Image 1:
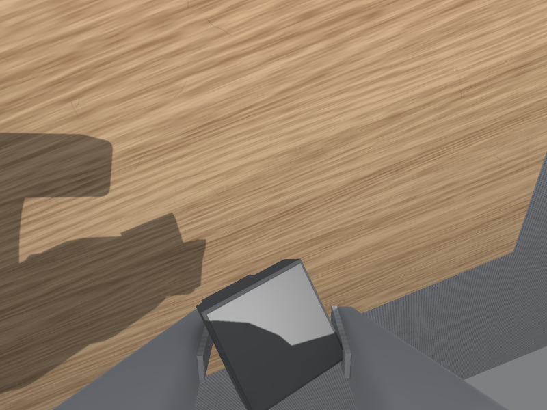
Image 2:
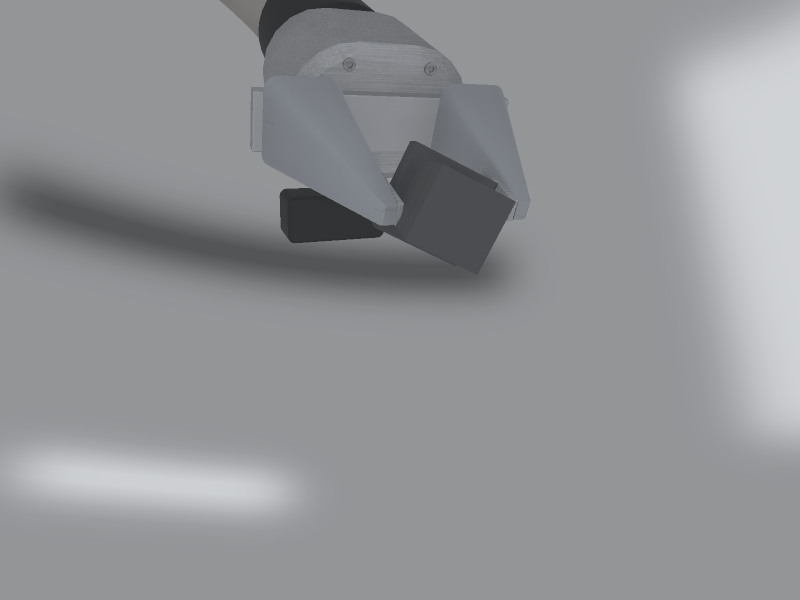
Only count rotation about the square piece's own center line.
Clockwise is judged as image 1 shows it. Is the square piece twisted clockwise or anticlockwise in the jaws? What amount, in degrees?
Anticlockwise, 26°
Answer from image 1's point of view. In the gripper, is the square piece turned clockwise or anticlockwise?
Anticlockwise
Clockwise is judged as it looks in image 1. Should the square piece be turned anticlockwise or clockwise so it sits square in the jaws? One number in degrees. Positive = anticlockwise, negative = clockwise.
-26
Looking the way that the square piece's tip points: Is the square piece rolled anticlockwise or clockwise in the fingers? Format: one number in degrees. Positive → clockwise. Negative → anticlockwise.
-26
